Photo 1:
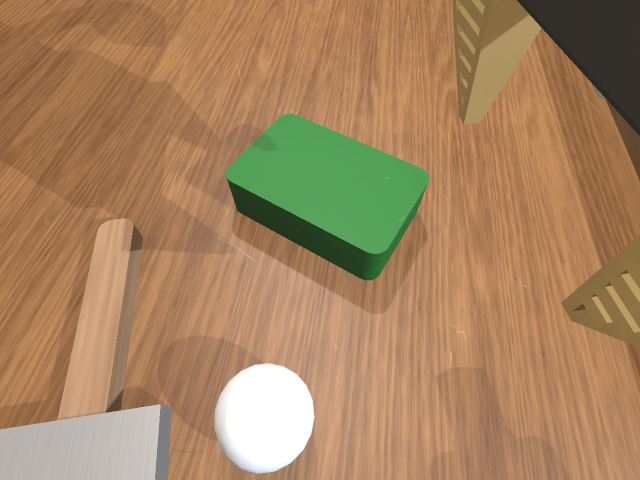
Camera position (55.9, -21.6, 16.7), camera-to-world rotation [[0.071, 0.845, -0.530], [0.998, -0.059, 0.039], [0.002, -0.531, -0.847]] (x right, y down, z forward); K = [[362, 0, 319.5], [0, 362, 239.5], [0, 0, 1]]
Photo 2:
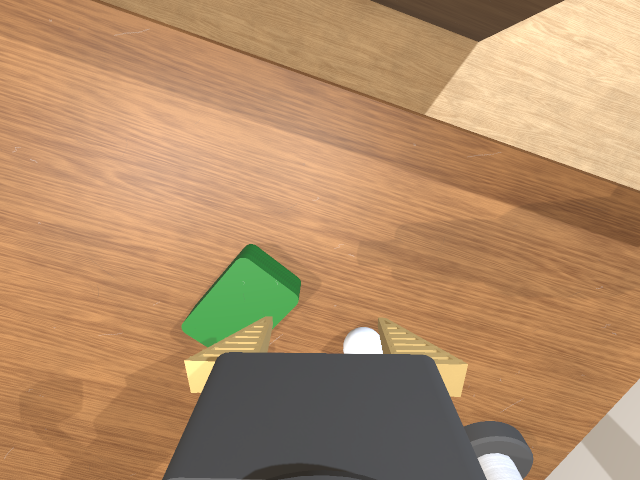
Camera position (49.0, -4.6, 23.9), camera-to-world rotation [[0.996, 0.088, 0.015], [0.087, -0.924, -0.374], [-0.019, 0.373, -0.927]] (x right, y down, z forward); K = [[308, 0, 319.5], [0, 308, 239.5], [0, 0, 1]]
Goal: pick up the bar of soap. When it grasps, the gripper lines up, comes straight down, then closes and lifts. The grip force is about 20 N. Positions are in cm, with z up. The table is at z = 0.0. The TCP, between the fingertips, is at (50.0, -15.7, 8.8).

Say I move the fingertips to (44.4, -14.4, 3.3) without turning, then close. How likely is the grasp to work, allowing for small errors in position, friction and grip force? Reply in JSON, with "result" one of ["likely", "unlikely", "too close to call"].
{"result": "unlikely"}
